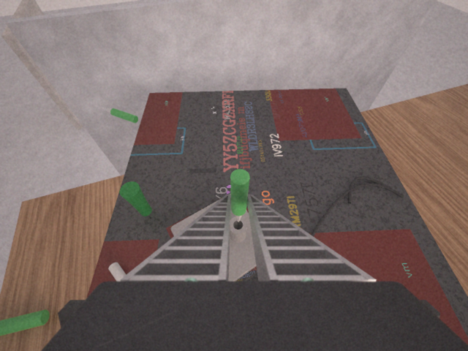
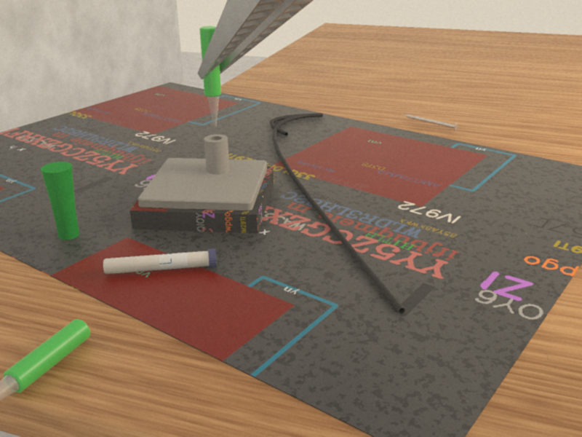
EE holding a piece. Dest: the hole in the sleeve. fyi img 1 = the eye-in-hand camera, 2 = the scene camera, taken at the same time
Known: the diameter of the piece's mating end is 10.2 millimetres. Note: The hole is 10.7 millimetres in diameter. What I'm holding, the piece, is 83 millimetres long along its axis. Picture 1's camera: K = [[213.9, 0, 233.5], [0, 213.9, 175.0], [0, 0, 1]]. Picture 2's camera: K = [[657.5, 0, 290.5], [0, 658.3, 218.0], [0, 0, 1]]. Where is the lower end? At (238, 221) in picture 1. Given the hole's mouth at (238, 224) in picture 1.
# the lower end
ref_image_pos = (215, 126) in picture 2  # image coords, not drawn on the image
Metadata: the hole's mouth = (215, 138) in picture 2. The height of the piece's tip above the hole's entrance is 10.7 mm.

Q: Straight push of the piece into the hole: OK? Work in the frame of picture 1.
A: Yes. It's lined up and straight, so guide it straight in.
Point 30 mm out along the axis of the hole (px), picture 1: (238, 213)
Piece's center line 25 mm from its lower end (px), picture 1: (238, 210)
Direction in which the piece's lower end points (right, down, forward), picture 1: [0.00, 0.57, 0.82]
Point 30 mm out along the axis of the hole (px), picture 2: (213, 104)
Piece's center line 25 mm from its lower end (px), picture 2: (213, 97)
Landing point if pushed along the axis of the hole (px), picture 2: (215, 138)
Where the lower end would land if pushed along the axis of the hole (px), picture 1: (238, 225)
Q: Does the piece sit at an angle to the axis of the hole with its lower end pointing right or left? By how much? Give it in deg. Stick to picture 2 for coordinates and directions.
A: 0°
